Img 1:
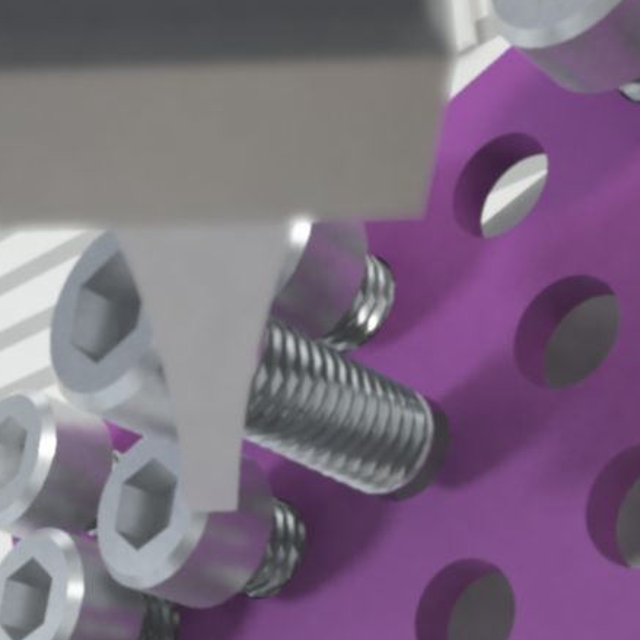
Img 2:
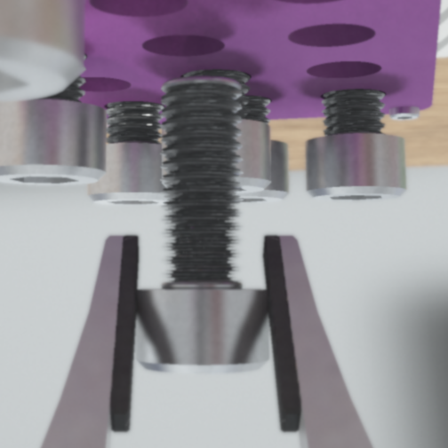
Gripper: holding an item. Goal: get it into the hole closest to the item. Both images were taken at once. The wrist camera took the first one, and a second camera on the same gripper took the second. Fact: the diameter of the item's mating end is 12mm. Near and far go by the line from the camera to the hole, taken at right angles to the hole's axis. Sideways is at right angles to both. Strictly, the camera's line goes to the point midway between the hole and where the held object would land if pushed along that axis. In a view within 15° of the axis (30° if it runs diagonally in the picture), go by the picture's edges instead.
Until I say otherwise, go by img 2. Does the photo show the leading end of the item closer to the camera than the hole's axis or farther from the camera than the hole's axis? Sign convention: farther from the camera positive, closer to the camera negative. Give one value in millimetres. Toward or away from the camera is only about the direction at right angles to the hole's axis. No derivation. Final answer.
-3.1
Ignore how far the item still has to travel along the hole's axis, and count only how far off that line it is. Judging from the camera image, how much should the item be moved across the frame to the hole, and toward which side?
2.6 mm toward the left
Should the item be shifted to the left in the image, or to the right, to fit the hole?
It should be shifted to the left.
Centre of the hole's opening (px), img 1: [404, 448]
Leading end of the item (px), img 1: [391, 442]
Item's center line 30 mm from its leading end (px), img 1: [188, 345]
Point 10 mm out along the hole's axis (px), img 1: [345, 420]
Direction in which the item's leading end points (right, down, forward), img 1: [0.73, 0.26, 0.64]
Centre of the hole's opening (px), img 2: [183, 46]
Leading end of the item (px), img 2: [201, 84]
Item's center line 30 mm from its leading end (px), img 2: [201, 294]
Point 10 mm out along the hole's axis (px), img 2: [183, 111]
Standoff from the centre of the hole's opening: 6.5 mm
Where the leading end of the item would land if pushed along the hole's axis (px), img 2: [201, 40]
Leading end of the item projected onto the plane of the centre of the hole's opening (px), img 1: [429, 460]
